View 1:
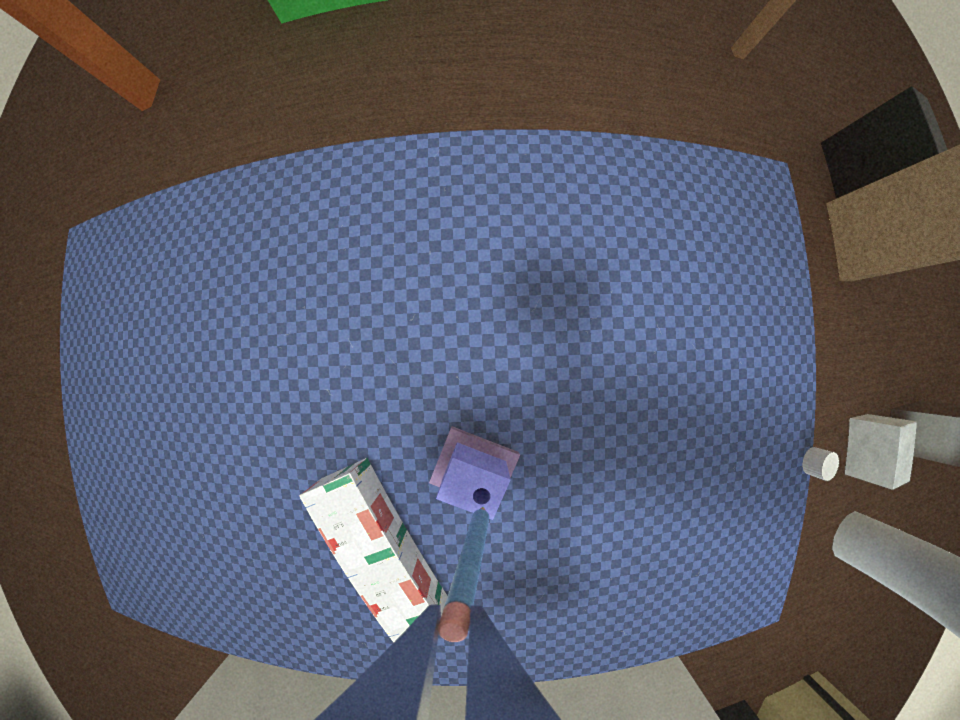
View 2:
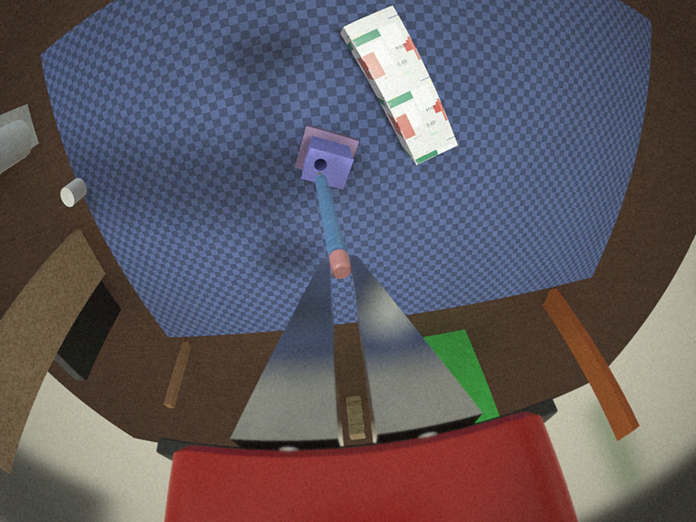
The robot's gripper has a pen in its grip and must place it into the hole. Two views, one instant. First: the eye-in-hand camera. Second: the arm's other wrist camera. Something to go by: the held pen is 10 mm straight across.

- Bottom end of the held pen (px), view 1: (483, 507)
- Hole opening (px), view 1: (481, 496)
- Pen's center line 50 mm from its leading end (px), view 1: (475, 539)
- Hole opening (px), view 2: (320, 164)
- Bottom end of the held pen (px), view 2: (319, 172)
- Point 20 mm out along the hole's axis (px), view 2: (320, 172)
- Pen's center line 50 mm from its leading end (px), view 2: (325, 198)
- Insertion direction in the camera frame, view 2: [-0.08, -0.61, 0.79]
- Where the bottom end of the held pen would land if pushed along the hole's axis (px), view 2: (319, 164)
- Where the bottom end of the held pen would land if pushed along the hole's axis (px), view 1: (482, 496)

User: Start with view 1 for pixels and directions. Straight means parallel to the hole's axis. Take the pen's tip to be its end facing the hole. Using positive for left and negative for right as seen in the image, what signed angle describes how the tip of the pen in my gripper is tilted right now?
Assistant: -5°

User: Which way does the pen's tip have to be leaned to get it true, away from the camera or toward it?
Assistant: Toward

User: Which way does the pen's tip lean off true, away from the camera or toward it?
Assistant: Away
